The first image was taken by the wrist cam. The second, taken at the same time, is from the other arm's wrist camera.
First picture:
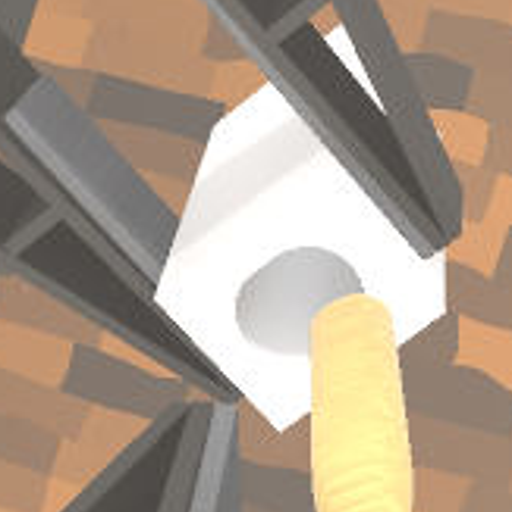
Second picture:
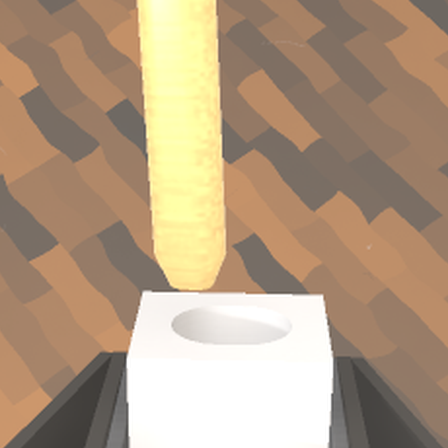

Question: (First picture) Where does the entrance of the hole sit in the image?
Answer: (299, 305)
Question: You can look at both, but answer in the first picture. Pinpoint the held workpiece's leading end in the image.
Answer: (350, 312)
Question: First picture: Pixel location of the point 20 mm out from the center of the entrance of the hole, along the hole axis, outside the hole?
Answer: (286, 387)
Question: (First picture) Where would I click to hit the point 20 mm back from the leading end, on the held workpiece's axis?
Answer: (356, 397)
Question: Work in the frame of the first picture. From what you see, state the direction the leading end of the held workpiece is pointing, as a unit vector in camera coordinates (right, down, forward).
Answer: [-0.06, -0.44, 0.90]
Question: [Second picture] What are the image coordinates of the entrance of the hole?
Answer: (231, 324)
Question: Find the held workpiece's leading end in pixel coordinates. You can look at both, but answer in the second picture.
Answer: (191, 284)
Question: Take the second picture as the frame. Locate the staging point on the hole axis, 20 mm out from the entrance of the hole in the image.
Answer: (234, 161)
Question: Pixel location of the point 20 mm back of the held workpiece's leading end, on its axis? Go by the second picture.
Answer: (182, 118)
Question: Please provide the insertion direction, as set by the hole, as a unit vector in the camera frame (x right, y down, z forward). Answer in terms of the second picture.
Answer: [-0.02, 0.90, 0.43]
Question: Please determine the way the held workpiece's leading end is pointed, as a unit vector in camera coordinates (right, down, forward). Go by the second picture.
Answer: [0.03, 0.92, 0.39]
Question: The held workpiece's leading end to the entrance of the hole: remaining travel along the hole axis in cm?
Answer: 0.40 cm
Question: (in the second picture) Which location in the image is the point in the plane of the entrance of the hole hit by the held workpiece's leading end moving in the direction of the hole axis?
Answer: (191, 315)
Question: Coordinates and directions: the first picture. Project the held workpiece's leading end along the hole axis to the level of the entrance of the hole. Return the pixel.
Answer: (351, 297)
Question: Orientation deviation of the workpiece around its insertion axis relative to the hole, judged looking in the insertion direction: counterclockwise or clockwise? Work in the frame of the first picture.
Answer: clockwise
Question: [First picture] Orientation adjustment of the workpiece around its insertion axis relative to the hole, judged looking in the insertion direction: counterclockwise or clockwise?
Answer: counterclockwise
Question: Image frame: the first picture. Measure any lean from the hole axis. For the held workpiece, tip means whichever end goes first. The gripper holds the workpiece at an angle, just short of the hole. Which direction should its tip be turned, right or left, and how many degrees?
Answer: Right, 4 degrees
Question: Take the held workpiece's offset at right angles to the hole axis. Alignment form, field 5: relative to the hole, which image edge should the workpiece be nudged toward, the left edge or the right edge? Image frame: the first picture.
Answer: Left edge
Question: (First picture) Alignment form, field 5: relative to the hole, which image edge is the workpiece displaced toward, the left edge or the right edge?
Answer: Right edge
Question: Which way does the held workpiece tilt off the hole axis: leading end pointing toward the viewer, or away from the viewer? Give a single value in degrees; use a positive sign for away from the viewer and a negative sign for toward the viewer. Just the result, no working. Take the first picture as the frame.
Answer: 1
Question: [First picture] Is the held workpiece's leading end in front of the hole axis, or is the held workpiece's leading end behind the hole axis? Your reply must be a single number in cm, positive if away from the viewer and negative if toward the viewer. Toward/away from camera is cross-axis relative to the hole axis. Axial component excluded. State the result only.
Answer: -0.17
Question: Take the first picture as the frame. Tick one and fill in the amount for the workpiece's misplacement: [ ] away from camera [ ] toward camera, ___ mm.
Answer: Toward camera, 1.7 mm
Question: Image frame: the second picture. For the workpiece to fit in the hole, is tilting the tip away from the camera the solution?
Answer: Yes
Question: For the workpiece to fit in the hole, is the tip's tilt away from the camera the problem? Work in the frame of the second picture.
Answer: No
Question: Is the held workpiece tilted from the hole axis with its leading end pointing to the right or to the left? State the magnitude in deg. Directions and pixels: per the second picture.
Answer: 3° right
